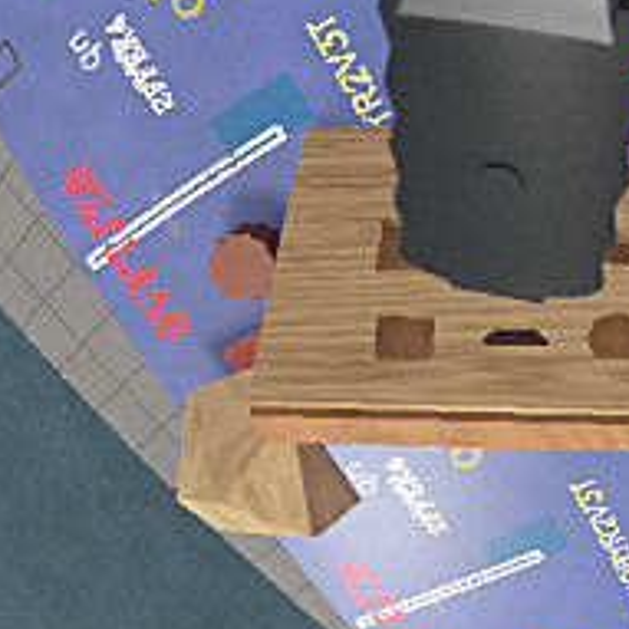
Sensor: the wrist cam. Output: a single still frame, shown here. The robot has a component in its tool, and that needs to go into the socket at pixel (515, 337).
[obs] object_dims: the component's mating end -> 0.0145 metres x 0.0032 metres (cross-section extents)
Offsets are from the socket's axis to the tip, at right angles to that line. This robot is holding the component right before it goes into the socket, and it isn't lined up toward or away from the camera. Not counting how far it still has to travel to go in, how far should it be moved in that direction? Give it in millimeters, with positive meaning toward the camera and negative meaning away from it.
-29.9 mm

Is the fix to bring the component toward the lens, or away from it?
Away from the lens, 29.9 mm.

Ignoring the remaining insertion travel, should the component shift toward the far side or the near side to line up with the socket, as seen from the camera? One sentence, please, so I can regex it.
It should shift toward the far side.

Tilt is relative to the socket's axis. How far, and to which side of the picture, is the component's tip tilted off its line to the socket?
1.5° to the left

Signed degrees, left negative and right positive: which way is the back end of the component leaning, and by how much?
+1.5°

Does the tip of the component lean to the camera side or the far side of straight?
It leans to the camera side, by 2.3°.

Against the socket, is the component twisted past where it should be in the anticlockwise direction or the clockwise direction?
clockwise

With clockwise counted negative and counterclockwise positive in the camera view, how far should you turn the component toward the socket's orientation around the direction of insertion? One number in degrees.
+10.9°

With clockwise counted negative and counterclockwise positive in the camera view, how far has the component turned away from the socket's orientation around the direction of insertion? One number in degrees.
-10.9°

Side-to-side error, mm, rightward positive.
-3.8 mm

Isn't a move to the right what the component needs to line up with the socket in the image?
Yes
